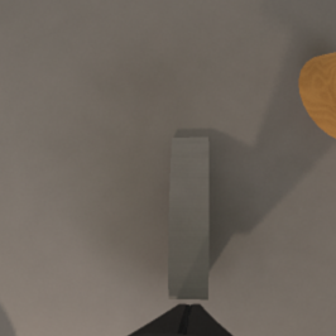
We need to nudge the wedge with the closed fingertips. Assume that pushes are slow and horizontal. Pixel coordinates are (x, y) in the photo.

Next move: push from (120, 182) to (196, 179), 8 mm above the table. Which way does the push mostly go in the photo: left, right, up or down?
right

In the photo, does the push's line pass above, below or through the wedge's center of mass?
Above it

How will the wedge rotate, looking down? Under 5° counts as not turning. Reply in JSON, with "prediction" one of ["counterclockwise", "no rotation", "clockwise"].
{"prediction": "clockwise"}
